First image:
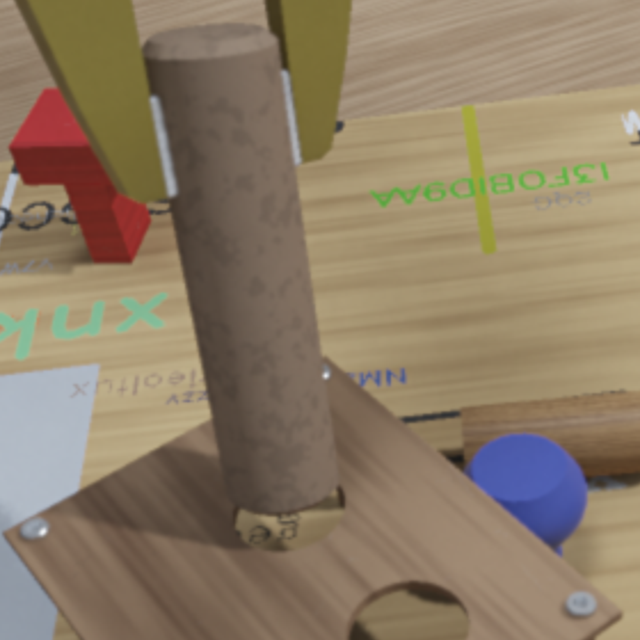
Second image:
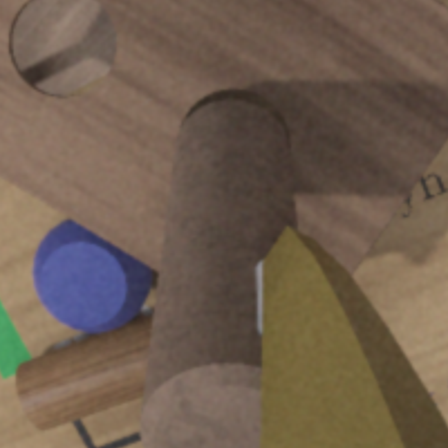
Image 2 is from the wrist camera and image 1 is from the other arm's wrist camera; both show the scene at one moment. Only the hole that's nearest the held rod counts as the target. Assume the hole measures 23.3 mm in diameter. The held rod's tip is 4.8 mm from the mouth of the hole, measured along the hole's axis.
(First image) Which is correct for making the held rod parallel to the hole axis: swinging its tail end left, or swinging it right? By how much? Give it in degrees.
left, 6 degrees
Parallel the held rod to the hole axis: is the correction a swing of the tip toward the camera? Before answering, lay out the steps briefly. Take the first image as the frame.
Tip at (284, 492)
50 mm back along its center line: (242, 248)
If it were straight, that would be at (222, 289)
The difference has a component of 45.0 px away from the camera
At about 3.33 px/mm, that's 45.0 / 3.33 = 13.5 mm
Its tail end leans asin(13.5 / 50) = 16° that way, so its tip points toward the camera
Final answer: no
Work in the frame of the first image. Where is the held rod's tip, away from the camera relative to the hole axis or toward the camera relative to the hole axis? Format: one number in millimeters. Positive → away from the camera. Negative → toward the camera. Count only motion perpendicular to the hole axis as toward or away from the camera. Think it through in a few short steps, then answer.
Tip at (284, 492), hole at (289, 509)
Gap along the axis ≈ 4.8 mm
Pushed straight in, it lands at (289, 509)
Its miss has a component of 0.1 px toward the camera
Scale that way ≈ 3.45 px/mm
Offset = 0.1 / 3.45 = 0.0 mm
Final answer: 0.0
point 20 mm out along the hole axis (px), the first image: (267, 437)
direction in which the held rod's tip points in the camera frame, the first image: [0.05, 0.83, 0.55]
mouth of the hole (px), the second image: (234, 144)
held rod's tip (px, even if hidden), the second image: (232, 147)
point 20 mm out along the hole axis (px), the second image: (225, 159)
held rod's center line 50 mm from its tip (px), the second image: (231, 284)
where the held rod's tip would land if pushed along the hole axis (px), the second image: (233, 144)
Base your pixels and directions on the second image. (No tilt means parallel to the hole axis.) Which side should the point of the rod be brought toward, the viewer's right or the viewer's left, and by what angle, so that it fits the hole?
The viewer's right, 5°
